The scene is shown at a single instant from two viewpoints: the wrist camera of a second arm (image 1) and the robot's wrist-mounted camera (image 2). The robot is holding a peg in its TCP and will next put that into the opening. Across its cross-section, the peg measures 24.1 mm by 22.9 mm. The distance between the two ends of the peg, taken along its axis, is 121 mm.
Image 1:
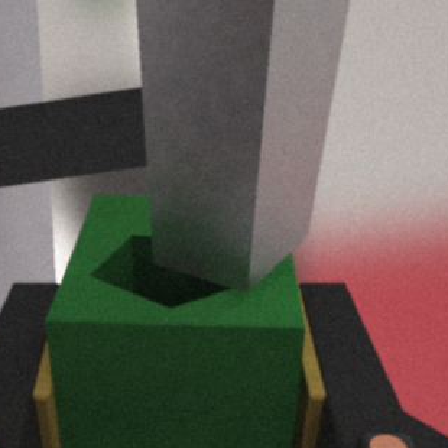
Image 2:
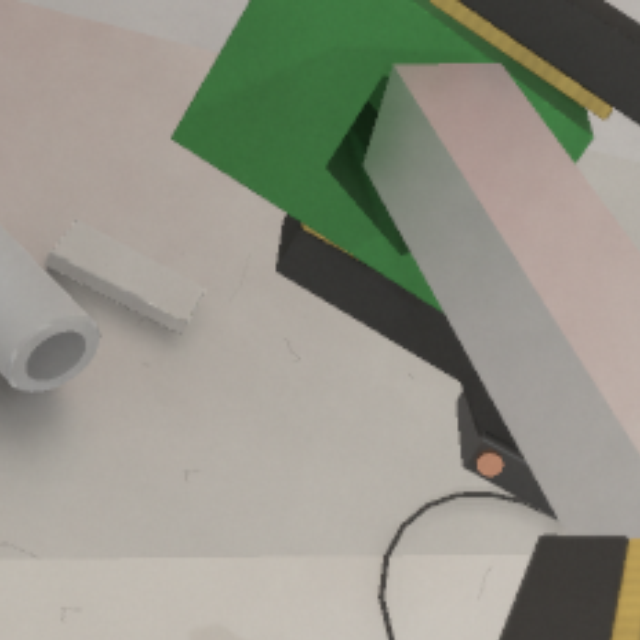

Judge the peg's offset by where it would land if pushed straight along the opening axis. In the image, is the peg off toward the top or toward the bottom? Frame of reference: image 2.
Top
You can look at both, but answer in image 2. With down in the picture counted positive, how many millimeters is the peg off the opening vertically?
-6.1 mm
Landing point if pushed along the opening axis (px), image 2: (448, 124)
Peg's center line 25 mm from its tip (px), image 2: (504, 223)
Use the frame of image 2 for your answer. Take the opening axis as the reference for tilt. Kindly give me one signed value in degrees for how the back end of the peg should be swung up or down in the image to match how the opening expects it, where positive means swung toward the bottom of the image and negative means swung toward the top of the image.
-13°
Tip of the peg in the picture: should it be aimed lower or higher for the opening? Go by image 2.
lower
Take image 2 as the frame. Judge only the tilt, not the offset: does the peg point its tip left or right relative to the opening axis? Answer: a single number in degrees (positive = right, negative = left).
-16
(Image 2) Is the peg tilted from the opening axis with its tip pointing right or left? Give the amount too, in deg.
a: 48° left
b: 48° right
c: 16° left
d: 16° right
c
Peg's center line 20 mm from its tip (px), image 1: (230, 122)
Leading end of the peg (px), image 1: (225, 231)
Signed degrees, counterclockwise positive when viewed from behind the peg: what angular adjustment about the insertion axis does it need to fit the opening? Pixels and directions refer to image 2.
-15
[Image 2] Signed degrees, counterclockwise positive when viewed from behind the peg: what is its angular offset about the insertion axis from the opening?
+15
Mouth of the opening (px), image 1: (175, 265)
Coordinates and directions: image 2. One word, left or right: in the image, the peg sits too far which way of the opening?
right
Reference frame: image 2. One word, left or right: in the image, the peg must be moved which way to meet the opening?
left
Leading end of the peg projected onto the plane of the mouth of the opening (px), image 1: (223, 265)
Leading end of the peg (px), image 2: (447, 135)
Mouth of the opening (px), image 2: (422, 168)
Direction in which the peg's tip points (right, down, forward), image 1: [0.02, 0.58, 0.81]
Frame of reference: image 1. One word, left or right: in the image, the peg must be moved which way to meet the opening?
left
